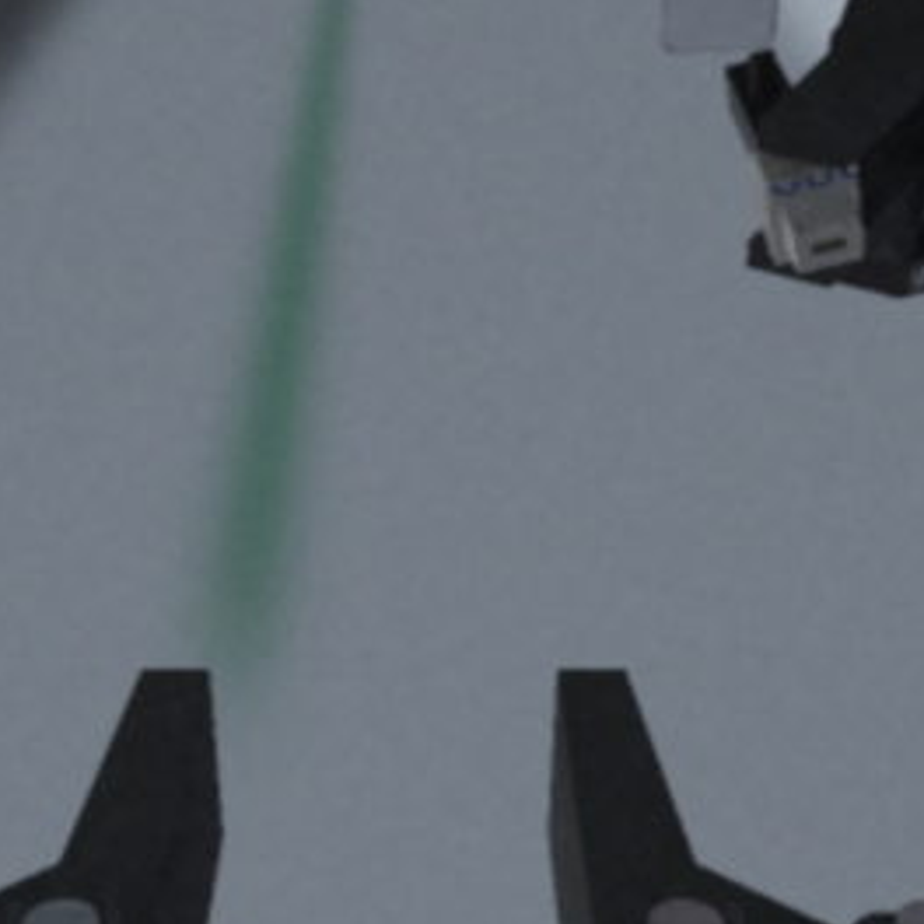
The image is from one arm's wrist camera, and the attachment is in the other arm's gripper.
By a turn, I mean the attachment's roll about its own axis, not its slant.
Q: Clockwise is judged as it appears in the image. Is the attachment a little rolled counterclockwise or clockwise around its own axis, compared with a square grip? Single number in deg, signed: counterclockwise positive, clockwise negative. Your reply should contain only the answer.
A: 10

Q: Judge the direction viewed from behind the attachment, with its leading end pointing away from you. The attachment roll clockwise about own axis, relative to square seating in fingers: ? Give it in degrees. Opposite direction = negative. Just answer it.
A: 10
